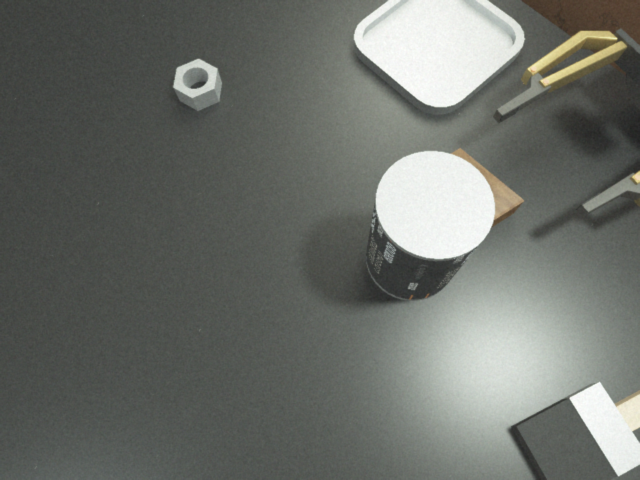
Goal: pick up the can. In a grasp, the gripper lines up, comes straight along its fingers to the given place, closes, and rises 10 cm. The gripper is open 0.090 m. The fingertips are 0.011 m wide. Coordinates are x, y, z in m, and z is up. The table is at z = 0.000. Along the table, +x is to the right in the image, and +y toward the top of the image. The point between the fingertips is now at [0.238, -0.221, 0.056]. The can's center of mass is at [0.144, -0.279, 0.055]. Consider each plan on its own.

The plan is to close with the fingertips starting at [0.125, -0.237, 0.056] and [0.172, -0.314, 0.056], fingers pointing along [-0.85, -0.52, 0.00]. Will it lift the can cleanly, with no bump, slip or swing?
Yes

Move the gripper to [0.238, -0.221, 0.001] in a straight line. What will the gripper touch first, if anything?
The table
